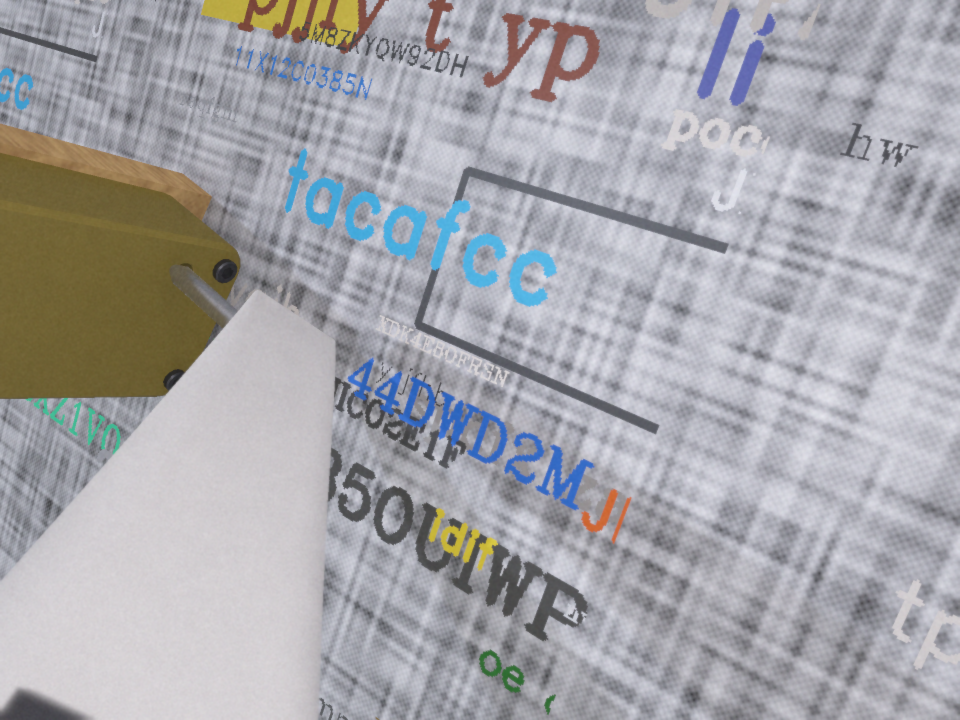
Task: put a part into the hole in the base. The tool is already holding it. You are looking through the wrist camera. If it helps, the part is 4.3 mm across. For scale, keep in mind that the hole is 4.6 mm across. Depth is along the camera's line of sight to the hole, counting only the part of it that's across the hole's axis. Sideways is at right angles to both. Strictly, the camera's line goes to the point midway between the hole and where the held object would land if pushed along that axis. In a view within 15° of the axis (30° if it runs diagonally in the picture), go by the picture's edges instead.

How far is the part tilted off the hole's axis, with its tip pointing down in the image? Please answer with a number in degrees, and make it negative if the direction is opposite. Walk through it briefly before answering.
Tip at (174, 269)
10 mm back along its center line: (202, 294)
If it were straight, that would be at (202, 294)
The difference has a component of 0.0 px up in the image
At about 5.27 px/mm, that's 0.0 / 5.27 = 0.0 mm
Its rear end leans asin(0.0 / 10) = 0° that way
Final answer: 0
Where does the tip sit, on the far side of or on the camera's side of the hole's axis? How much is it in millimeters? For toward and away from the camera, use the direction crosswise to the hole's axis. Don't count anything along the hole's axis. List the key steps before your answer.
Tip at (174, 269), hole at (183, 273)
Gap along the axis ≈ 1.4 mm
Pushed straight in, it lands at (170, 266)
Its miss has a component of 14.6 px towards the camera
Scale that way ≈ 3.81 px/mm
Offset = 14.6 / 3.81 = 3.8 mm
Final answer: Camera's side, 3.8 mm
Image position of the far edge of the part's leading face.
(177, 272)
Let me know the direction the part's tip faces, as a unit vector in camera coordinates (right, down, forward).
[-0.72, -0.54, 0.44]
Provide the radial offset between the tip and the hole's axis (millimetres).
3.9 mm
